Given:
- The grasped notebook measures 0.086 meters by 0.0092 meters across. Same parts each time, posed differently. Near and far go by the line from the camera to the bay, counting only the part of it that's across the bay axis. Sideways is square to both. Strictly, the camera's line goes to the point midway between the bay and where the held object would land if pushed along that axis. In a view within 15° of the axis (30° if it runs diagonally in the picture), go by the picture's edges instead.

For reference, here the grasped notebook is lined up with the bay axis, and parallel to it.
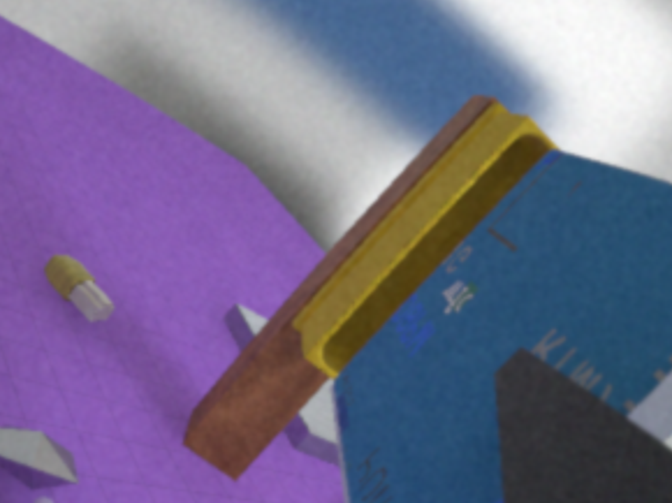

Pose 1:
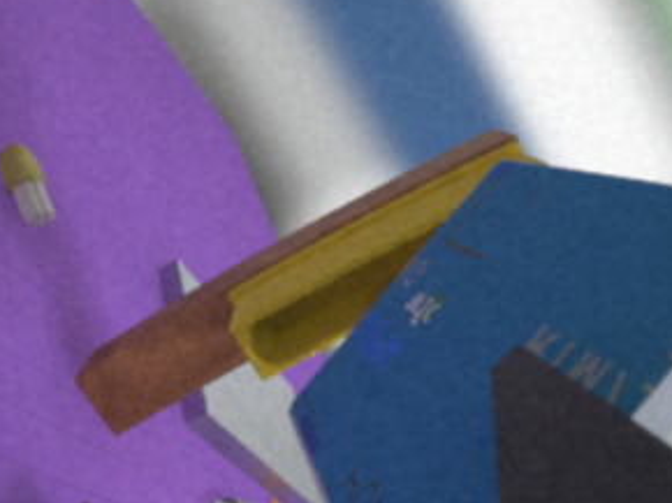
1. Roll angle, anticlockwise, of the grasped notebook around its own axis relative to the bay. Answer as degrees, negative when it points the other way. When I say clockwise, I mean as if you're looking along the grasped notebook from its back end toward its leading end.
20

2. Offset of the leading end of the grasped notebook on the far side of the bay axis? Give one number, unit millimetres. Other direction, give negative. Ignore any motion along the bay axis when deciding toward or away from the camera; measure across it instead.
3

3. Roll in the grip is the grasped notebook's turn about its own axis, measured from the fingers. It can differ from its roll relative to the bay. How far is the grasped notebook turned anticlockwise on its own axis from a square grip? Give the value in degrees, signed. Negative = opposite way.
0

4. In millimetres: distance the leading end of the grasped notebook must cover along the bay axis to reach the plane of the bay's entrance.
7 mm

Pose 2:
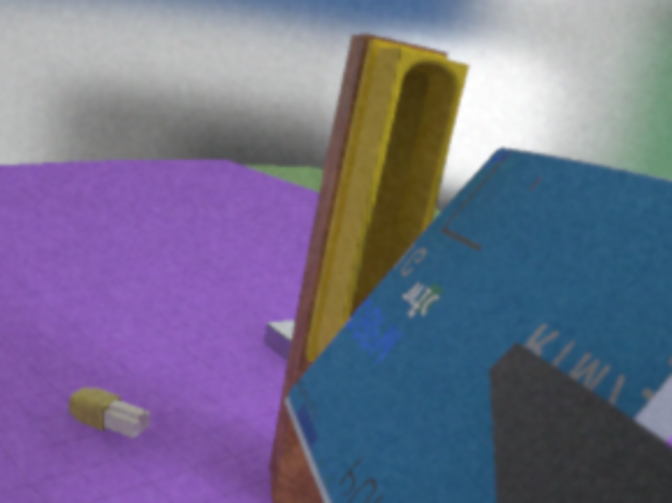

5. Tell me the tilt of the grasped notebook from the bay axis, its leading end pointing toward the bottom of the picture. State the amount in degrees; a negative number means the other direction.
4

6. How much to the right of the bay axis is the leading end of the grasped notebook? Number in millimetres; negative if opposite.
2

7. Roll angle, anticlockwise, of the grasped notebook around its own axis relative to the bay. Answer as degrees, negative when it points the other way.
-30

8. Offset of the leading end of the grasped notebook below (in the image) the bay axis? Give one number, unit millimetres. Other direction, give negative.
9

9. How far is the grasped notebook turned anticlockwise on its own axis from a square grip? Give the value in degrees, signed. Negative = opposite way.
1

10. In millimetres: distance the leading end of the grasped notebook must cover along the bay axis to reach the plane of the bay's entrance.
5 mm

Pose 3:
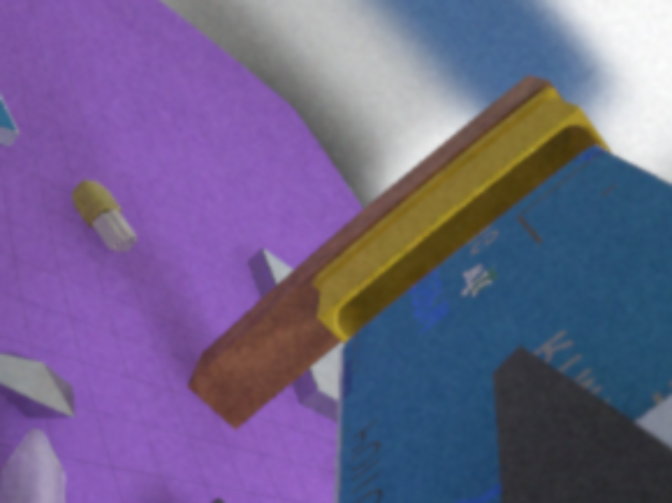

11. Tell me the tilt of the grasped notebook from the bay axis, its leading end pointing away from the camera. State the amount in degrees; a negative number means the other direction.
0

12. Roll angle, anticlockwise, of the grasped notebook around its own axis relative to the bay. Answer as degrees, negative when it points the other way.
0

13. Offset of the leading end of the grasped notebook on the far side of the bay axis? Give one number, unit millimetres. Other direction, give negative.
1

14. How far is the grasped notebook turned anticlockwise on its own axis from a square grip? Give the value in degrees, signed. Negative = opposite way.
-6

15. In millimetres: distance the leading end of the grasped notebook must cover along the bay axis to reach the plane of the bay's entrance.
18 mm

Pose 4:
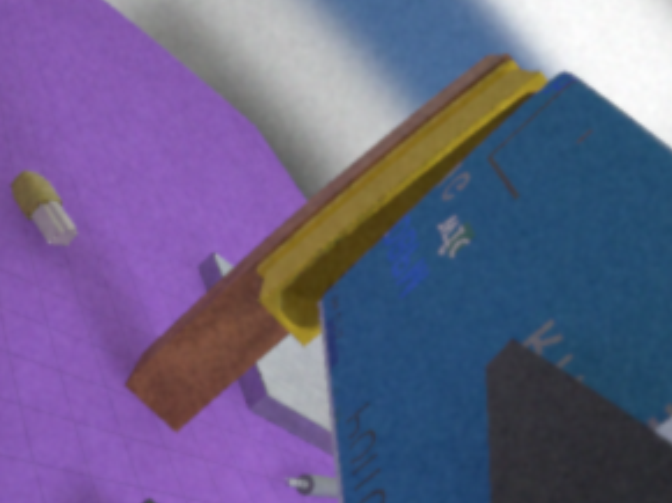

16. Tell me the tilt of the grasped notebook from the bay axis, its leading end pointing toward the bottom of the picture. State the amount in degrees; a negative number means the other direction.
-14

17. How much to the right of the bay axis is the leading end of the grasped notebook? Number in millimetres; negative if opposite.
6

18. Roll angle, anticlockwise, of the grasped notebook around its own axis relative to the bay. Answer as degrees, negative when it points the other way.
8

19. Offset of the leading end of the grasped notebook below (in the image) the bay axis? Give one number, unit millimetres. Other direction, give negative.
-5

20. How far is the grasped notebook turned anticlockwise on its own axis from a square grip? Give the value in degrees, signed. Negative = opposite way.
-1

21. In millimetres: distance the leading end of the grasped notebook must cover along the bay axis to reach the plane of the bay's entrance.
Hard to tell when looking along the axis: roughly 0 to 13 mm. A side view would help.

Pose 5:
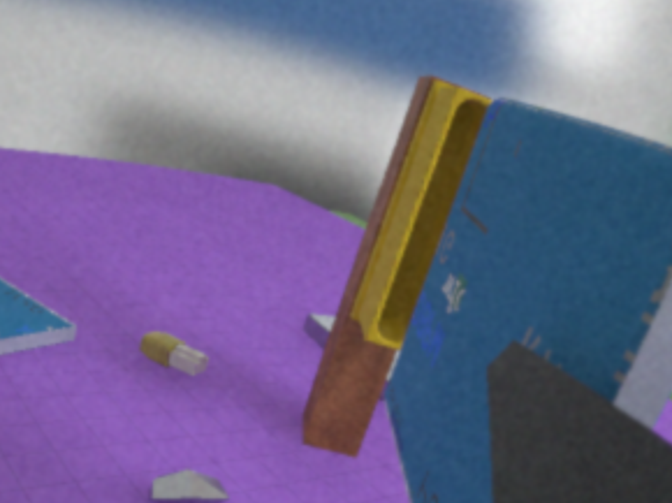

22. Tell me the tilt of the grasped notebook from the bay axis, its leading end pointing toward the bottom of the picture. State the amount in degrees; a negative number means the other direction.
-3

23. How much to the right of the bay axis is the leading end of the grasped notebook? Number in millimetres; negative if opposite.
-8

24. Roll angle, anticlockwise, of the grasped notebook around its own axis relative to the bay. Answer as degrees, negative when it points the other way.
1

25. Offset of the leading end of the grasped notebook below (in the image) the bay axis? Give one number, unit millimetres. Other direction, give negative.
-3

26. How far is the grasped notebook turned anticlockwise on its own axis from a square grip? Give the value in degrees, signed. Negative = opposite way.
25

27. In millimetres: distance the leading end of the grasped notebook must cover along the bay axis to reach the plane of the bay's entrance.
Hard to tell from this far: roughly 47 to 72 mm. A closer look would help.

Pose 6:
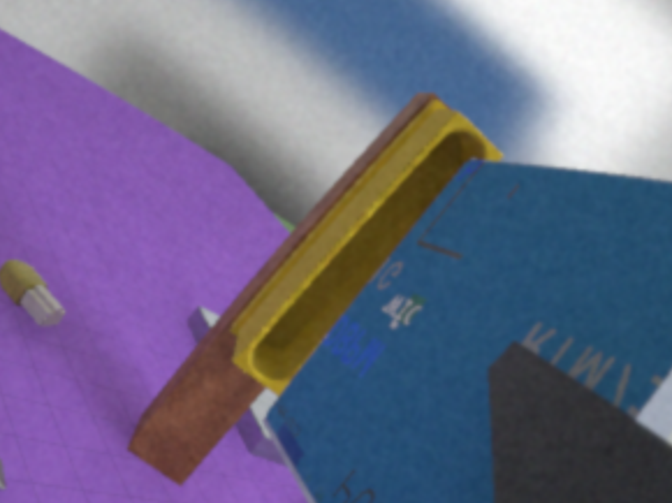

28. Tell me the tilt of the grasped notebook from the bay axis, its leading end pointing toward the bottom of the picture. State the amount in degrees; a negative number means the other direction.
4

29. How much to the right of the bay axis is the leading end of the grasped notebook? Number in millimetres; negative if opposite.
2

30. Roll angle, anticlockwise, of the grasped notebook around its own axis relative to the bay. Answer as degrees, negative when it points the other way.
0

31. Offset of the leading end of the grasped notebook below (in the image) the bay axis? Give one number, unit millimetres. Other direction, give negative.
4

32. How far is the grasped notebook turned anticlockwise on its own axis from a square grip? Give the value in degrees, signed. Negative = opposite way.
1

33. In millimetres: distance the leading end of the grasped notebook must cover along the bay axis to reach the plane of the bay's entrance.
Hard to tell when looking along the axis: roughly 5 to 26 mm. A side view would help.

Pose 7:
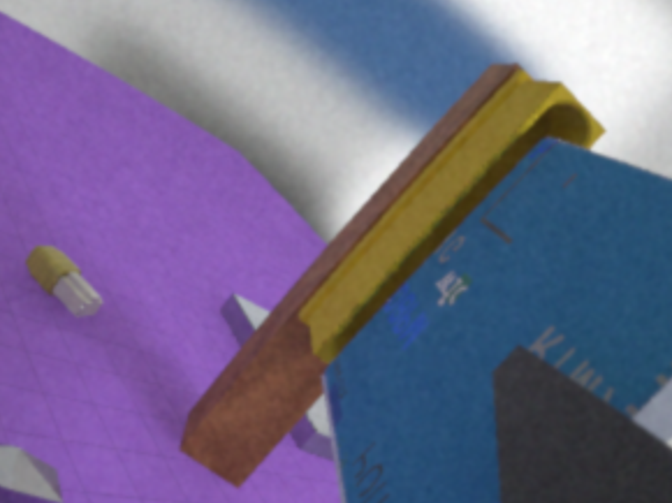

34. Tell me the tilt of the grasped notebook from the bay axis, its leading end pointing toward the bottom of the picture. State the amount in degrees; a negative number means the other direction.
-1

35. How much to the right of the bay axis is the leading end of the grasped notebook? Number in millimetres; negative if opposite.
-4

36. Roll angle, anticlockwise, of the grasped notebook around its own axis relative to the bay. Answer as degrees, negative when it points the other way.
-1

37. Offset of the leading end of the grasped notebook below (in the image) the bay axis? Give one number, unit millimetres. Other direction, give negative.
7

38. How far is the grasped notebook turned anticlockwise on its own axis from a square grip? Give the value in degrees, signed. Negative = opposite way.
0

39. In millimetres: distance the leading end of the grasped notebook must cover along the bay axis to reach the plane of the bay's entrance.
0 mm
